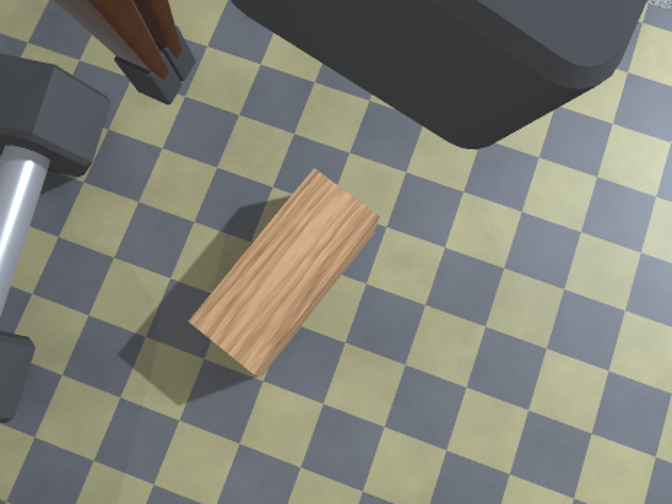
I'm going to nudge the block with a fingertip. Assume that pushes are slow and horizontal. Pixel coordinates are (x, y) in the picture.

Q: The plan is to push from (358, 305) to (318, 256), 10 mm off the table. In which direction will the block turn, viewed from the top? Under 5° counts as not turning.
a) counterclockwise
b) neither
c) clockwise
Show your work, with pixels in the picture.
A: In the picture, it goes mostly up.
The center of mass is at (288, 274).
The push's line passes right of the center of mass.
Pushing up, right of the center of mass, turns it counterclockwise.
Answer: a
